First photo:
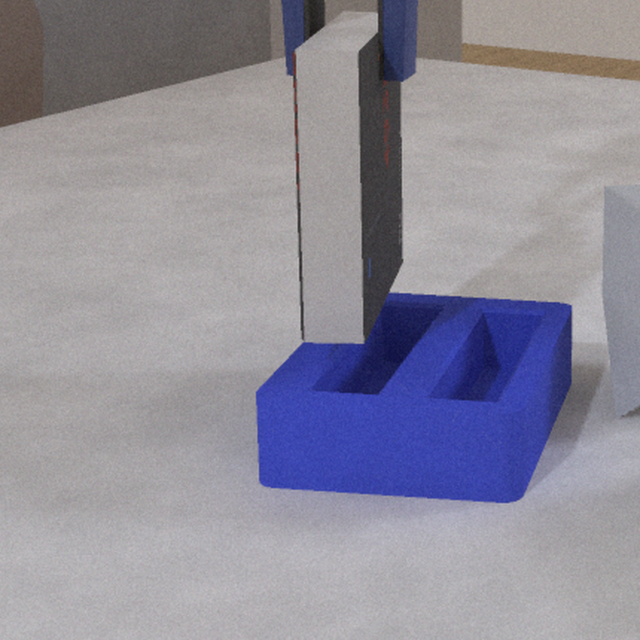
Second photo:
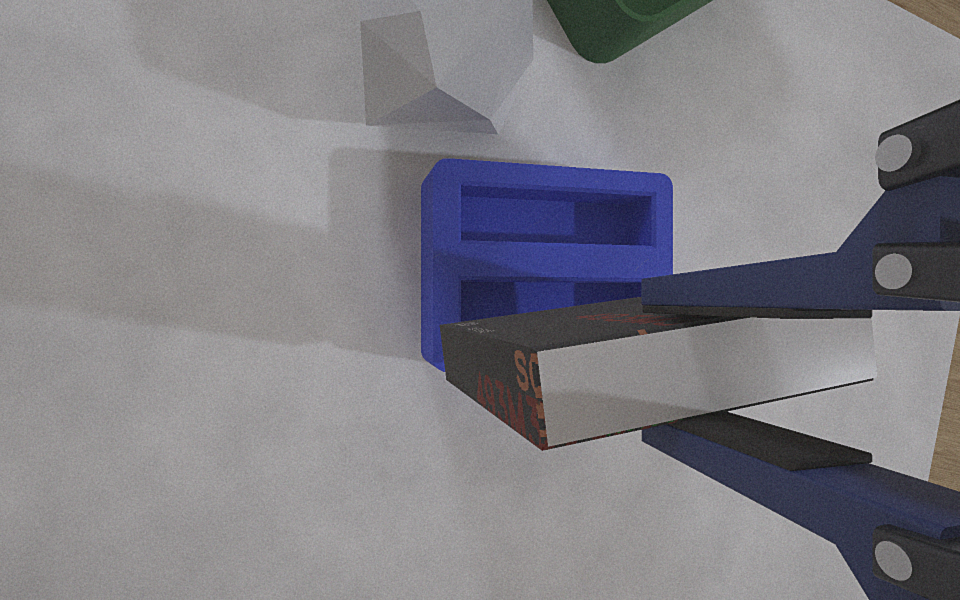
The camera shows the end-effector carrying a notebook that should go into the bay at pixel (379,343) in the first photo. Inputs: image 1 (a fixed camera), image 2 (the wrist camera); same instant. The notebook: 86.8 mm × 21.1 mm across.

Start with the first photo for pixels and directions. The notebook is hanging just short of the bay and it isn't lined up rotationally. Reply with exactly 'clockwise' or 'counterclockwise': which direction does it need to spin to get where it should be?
clockwise
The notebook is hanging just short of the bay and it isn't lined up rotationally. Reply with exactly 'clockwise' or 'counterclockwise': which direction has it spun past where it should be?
counterclockwise
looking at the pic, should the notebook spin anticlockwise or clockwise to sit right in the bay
clockwise
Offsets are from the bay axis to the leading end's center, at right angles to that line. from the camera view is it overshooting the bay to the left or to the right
to the left
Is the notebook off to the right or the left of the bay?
It's off to the left.
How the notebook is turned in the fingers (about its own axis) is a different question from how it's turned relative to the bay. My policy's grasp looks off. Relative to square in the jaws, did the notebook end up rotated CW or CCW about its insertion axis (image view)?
CCW
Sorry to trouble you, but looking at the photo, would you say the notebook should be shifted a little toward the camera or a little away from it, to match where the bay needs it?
toward
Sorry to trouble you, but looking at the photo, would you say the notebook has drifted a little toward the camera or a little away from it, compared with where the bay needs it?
away
